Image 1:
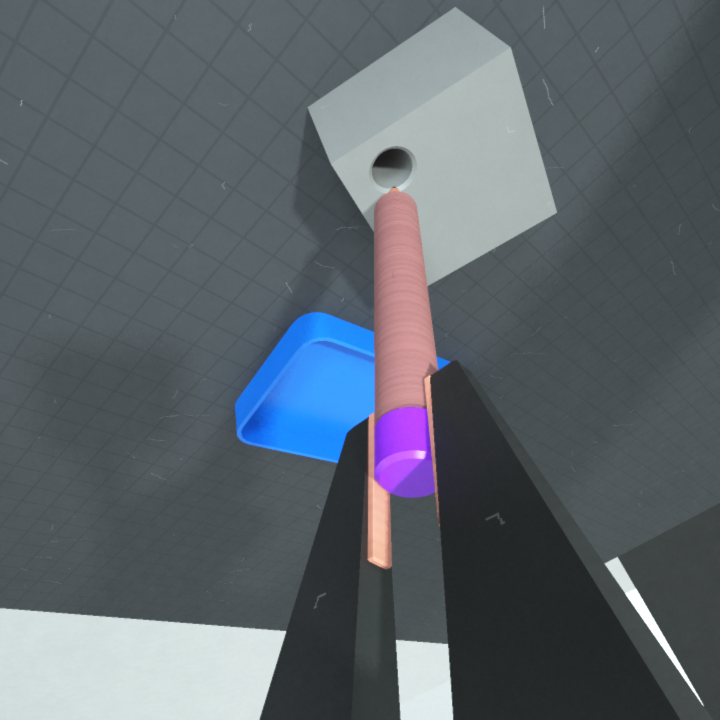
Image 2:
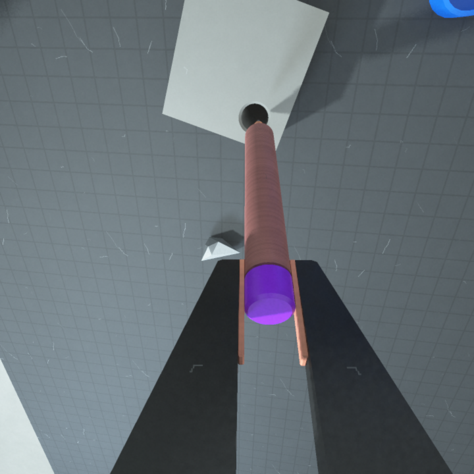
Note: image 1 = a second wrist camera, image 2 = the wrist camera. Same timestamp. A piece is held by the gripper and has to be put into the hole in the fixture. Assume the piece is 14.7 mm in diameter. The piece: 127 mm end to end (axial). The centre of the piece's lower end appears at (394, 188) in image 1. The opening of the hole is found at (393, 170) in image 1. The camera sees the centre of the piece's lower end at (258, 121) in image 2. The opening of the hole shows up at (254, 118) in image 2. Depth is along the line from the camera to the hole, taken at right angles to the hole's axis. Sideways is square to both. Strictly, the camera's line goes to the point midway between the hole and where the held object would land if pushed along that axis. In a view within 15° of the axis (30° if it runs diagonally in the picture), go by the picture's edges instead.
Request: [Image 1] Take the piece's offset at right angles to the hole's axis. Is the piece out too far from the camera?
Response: Yes

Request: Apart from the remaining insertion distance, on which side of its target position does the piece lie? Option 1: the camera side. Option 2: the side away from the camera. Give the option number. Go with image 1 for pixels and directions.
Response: 2

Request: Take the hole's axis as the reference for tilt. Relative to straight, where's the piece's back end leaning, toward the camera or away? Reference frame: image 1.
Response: It's leaning toward the camera.
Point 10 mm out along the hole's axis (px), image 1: (400, 183)
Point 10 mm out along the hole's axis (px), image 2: (252, 122)
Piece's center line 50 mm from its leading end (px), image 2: (261, 169)
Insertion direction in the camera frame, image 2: [0.14, -0.49, 0.86]
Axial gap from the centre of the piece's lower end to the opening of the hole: 8.6 mm
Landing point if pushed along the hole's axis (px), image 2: (259, 118)
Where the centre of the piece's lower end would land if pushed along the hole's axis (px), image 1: (388, 177)
